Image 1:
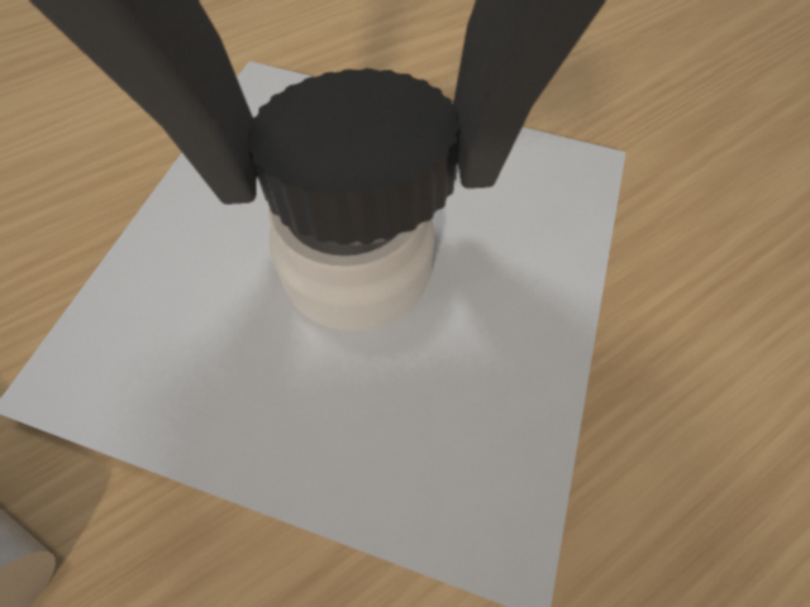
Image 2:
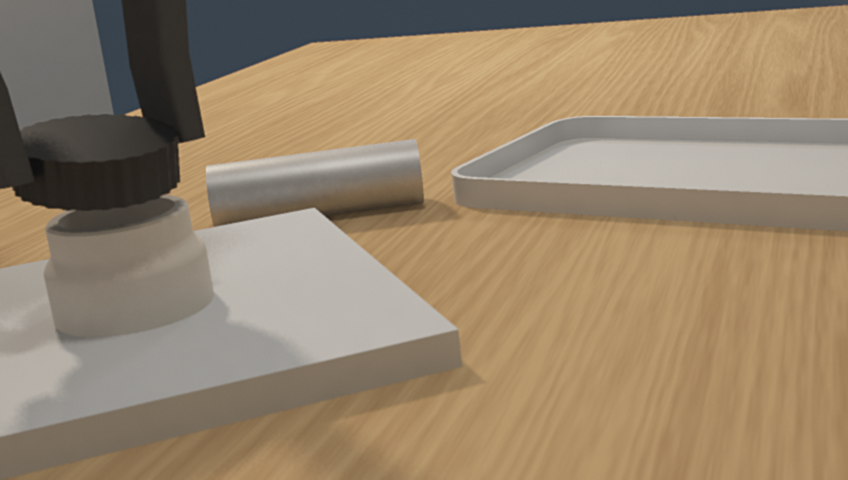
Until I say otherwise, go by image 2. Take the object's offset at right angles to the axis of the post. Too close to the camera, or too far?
Too close.
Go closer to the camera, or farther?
Farther.
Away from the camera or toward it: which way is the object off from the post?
toward
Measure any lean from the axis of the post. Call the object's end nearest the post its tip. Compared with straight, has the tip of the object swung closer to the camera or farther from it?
farther
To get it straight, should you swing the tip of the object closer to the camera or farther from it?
closer
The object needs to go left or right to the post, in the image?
Right
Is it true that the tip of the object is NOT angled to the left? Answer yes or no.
no
